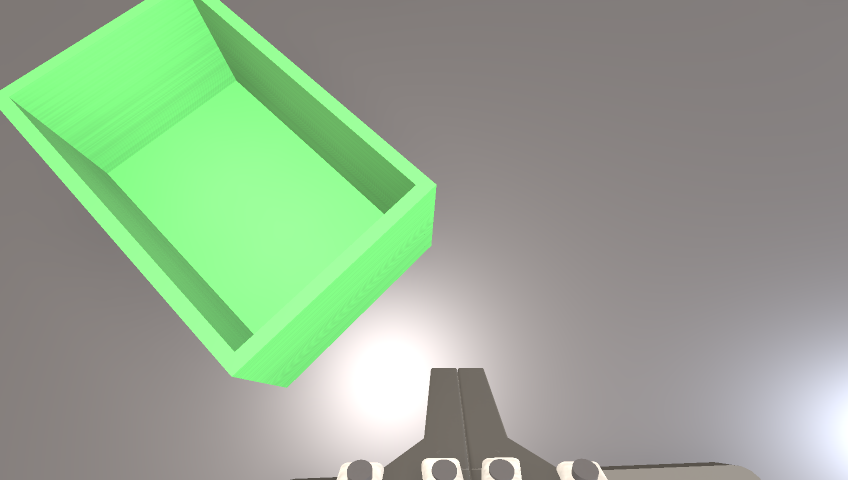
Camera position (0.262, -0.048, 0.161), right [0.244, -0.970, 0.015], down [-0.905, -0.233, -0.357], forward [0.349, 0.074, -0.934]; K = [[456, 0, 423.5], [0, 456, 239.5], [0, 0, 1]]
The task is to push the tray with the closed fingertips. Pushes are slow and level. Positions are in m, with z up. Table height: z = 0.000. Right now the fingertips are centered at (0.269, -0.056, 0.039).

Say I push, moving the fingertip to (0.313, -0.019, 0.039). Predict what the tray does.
It slides, and turns counterclockwise by about 10° (seen from above).

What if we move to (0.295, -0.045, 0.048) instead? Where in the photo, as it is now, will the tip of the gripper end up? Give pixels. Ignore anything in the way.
(436, 279)

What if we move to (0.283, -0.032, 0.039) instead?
(379, 318)

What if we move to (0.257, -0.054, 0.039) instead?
(436, 441)

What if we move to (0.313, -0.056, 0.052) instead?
(497, 219)
